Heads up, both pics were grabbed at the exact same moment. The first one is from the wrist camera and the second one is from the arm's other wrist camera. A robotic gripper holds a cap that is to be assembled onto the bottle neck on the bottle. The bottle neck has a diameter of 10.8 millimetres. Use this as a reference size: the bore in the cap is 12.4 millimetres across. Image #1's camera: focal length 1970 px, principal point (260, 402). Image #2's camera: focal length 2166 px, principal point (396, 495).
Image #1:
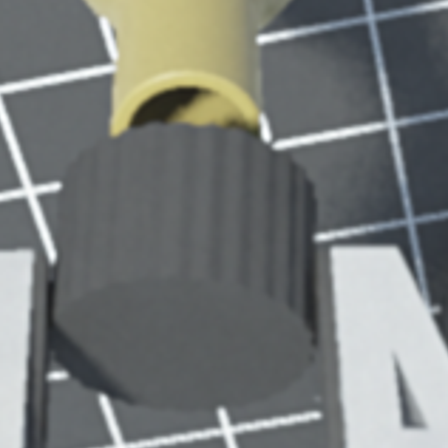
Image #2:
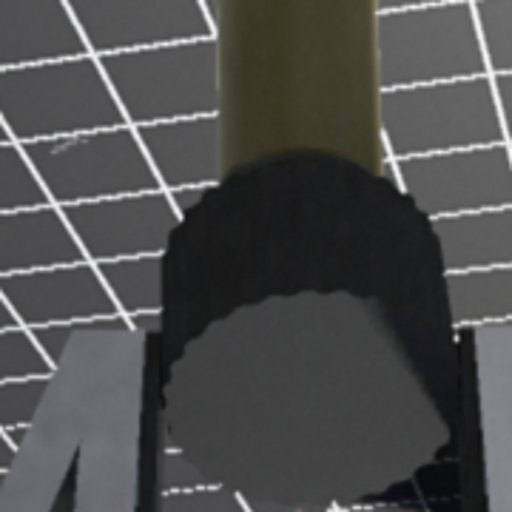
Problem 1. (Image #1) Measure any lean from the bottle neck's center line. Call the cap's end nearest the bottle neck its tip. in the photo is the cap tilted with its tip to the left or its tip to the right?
right

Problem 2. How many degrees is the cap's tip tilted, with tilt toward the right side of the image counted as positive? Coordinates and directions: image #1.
2°

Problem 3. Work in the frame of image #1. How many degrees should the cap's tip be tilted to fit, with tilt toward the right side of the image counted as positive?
-2°

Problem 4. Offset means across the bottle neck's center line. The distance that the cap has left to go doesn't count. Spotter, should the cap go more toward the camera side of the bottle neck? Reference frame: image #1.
Yes

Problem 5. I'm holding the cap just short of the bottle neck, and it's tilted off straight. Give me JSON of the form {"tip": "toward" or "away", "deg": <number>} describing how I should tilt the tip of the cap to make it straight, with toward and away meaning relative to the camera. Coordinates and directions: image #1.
{"tip": "away", "deg": 19}

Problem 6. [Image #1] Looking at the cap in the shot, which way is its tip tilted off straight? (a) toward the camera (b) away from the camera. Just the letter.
a

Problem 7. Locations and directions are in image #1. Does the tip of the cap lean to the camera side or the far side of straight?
It leans to the camera side, by 19°.
